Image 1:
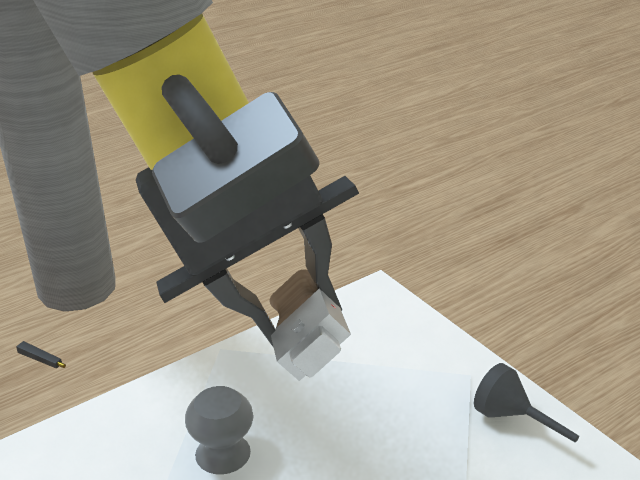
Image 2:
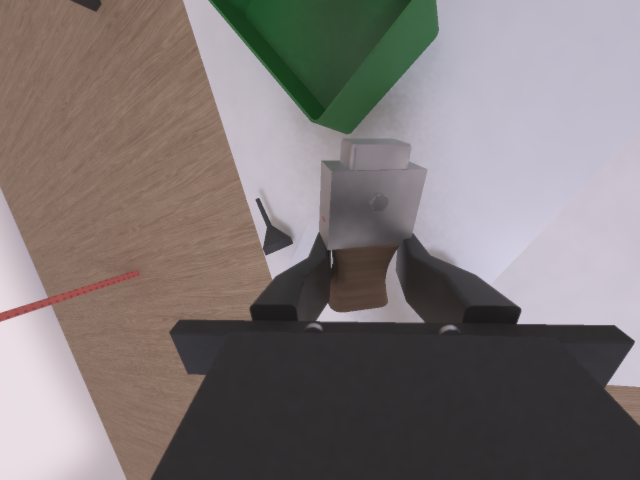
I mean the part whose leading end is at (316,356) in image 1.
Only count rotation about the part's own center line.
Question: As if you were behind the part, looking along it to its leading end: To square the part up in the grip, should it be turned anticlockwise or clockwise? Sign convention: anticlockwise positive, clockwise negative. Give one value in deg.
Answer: 17
